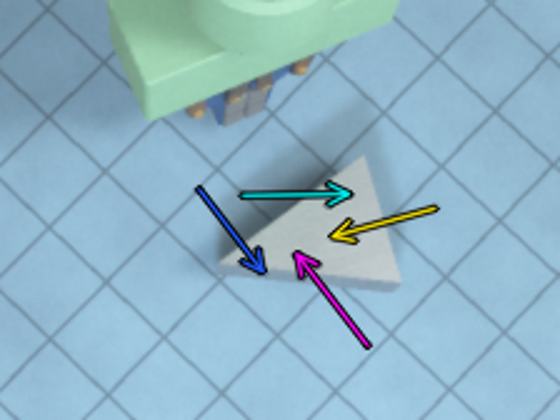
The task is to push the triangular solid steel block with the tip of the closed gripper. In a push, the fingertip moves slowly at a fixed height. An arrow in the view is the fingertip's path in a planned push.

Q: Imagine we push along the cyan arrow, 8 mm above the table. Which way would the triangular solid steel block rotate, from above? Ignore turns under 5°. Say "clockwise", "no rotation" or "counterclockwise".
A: clockwise

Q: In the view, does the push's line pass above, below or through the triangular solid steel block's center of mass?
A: Above it

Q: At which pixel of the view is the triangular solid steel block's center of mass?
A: (325, 239)
